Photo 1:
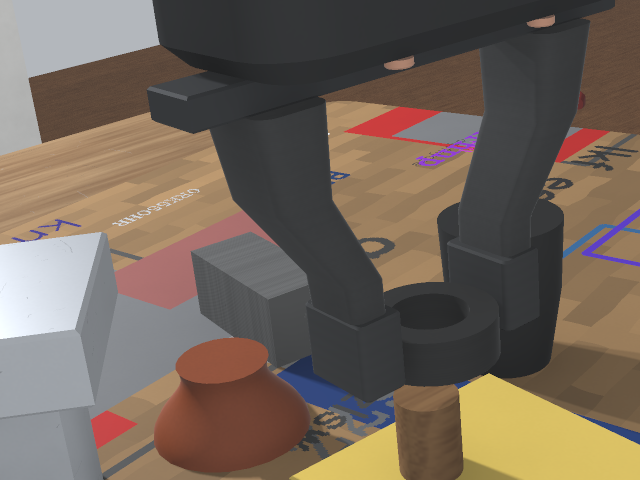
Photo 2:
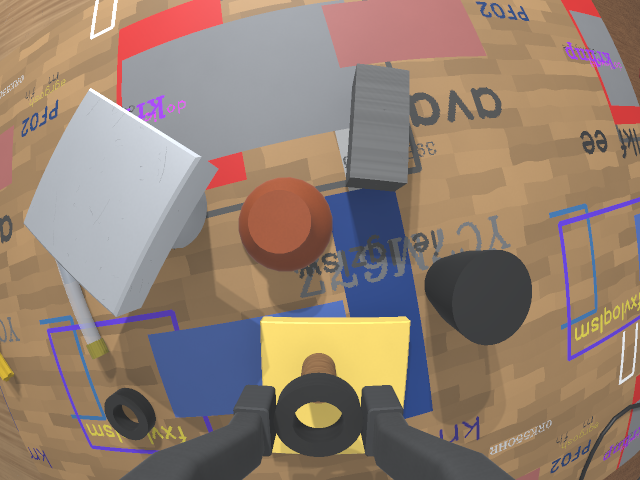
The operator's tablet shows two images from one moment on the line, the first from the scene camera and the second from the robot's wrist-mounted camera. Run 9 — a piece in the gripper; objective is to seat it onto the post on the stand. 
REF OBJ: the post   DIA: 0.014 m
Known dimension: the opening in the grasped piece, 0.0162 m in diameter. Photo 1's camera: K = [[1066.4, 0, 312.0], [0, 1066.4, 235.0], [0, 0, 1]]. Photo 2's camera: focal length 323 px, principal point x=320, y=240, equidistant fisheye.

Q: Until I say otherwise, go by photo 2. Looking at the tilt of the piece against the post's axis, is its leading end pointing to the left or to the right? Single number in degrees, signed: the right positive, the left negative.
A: 0

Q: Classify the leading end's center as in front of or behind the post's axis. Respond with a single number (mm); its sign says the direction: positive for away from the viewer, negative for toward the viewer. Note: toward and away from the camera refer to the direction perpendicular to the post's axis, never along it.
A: 3.0

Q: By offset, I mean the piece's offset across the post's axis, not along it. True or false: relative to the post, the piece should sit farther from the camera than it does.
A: False
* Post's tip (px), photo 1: x=425, y=394
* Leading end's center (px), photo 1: x=432, y=352
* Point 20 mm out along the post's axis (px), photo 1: x=419, y=309
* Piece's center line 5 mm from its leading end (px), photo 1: x=430, y=331
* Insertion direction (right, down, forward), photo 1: [0.10, 0.92, 0.37]
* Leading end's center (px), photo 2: x=318, y=408
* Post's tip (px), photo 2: x=318, y=387
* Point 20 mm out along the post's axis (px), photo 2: x=318, y=414
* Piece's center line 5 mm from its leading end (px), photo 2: x=318, y=416
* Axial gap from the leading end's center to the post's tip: 11.0 mm
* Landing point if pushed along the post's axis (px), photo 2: x=318, y=394
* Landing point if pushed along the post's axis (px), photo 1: x=435, y=398
